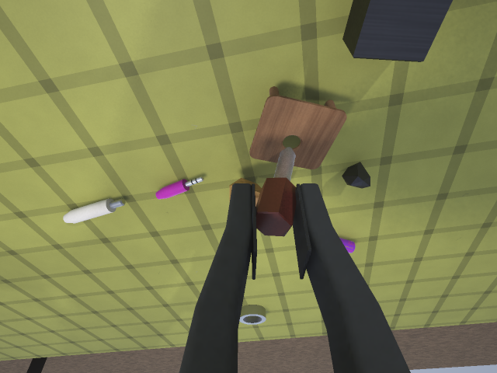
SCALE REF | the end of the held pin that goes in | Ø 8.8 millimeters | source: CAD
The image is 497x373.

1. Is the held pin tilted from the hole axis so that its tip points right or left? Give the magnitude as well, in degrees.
right, 14°

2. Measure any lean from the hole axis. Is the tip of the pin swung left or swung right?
It's swung right.

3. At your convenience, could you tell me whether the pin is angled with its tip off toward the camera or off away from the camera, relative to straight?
Away

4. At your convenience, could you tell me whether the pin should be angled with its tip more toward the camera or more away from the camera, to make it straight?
Toward

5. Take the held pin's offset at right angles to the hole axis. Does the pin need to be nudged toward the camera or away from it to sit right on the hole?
Toward it

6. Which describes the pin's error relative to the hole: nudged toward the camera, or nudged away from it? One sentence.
It's nudged away from the camera.

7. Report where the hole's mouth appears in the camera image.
x=291, y=143

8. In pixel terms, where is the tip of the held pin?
x=288, y=149

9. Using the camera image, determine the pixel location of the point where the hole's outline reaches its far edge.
x=292, y=150

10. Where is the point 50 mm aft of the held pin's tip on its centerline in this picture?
x=272, y=217

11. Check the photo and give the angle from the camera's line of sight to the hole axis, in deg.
39°

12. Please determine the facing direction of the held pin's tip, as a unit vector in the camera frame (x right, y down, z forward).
[0.23, -0.69, 0.68]

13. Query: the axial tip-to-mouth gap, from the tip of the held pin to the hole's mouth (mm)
2.5 mm

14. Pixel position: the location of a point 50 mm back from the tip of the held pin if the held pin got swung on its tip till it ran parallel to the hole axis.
x=300, y=220

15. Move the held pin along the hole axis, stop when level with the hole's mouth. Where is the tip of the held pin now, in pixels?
x=288, y=146
